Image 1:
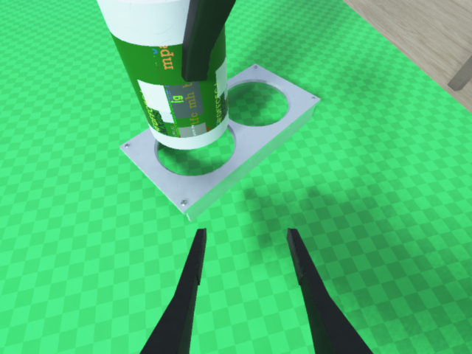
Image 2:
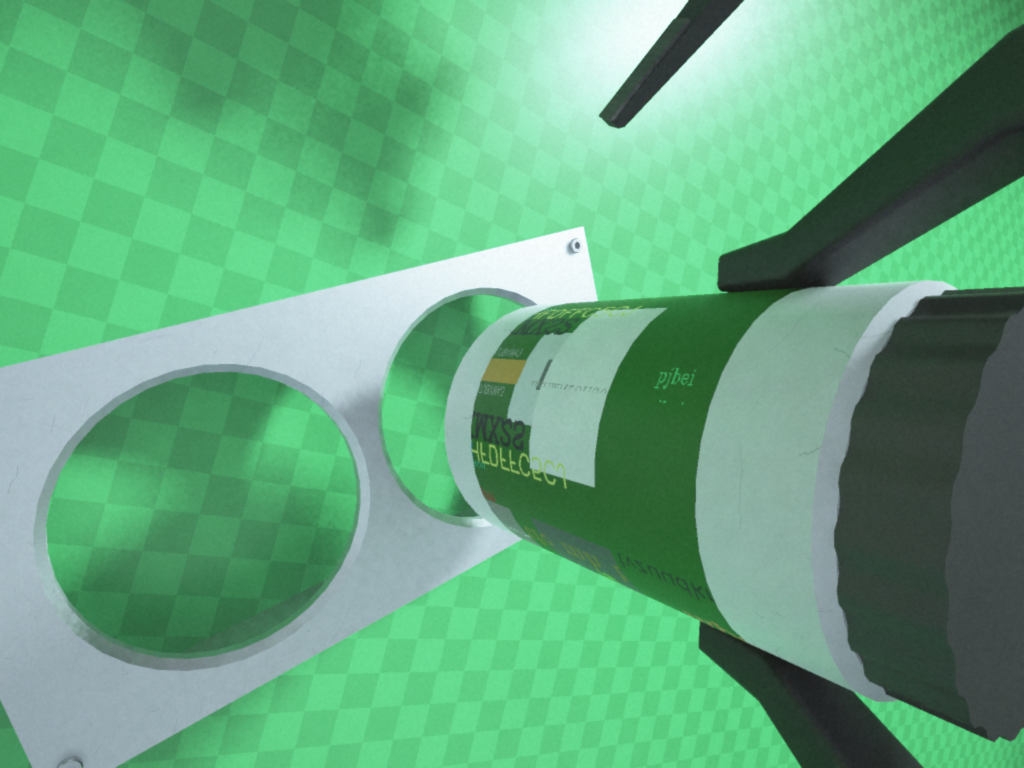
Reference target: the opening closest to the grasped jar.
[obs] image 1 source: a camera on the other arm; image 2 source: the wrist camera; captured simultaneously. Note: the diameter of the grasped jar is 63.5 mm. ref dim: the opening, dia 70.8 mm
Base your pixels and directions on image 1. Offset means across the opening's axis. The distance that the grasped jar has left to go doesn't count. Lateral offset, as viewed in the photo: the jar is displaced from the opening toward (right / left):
Left
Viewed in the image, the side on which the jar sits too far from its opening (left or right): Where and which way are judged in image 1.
Left
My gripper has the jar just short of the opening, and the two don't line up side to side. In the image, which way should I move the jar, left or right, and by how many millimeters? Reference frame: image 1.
Right, 0.7 mm
